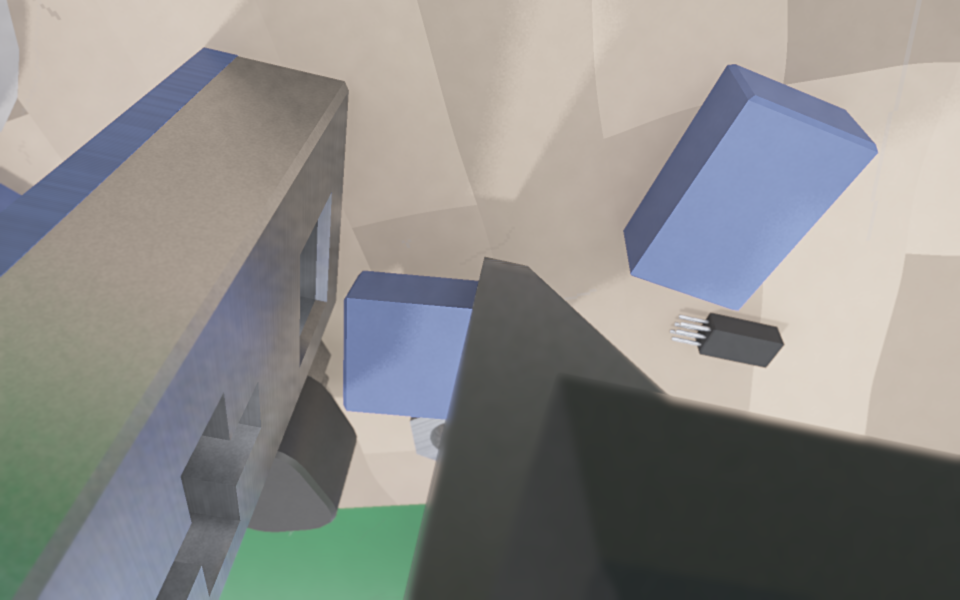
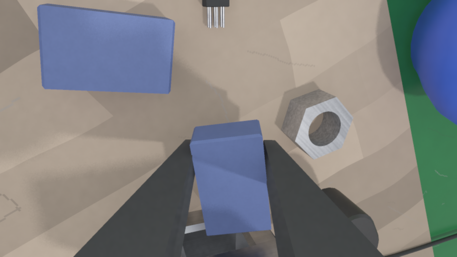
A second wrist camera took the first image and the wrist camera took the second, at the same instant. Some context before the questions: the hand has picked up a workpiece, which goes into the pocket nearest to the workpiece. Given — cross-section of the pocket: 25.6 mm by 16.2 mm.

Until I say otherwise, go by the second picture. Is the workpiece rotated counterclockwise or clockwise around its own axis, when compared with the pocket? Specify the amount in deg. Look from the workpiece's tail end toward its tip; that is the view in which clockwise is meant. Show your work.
Across its tip, its midline runs from [210, 224] to [267, 218]
Matched to the pocket, that would run from [211, 230] to [264, 213]
So it's rolled about 19° clockwise
Final answer: 19° clockwise

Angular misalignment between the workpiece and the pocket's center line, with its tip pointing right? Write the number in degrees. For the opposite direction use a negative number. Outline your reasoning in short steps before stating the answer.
Tip at [238, 221]
30 mm back along its center line: [229, 154]
If it were straight, that would be at [239, 153]
The difference has a component of 10.6 px left
At about 2.74 px/mm, that's 10.6 / 2.74 = 3.9 mm
Its tail end leans asin(3.9 / 30) = 7° that way, so its tip points right
Final answer: 7

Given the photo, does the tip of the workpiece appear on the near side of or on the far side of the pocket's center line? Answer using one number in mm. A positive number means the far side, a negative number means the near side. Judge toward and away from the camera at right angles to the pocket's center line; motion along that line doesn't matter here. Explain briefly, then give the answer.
The second picture: tip at [238, 221], pocket at [213, 236]
The first picture: tip at [350, 339], pocket at [315, 281]
Let g be the gap along the axis, d the offset away from the second picture's camera, and s the offset to the right in the second picture
s ≈ 10.2 mm
In the second picture it looks 5.4 mm out along the axis: 0.77 g + 0.64 d - 0.03 s = 5.4
In the first picture it looks 9.1 mm out along the axis: 0.98 g + 0.17 d + 0.08 s = 9.1
Solving: g = 8.7 mm, d = -1.6 mm
Final answer: -1.6

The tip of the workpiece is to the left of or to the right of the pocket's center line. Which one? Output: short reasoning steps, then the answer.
Tip at [238, 221], pocket at [213, 236]
Gap along the axis ≈ 8.8 mm
Pushed straight in, it lands at [238, 239]
Its miss has a component of 24.9 px right
Scale that way ≈ 2.44 px/mm
Offset = 24.9 / 2.44 = 10.2 mm
Final answer: Right

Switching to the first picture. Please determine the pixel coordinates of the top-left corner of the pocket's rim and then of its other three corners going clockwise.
[328, 206], [324, 301], [302, 354], [303, 256]

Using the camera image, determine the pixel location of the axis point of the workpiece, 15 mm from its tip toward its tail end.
[424, 345]

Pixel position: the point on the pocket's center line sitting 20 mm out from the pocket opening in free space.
[414, 302]

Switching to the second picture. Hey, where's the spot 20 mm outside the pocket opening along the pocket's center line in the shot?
[212, 195]

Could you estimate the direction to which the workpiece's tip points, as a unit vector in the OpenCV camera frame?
[0.13, 0.92, 0.38]

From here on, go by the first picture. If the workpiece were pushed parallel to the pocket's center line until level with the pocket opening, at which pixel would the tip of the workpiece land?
[307, 330]
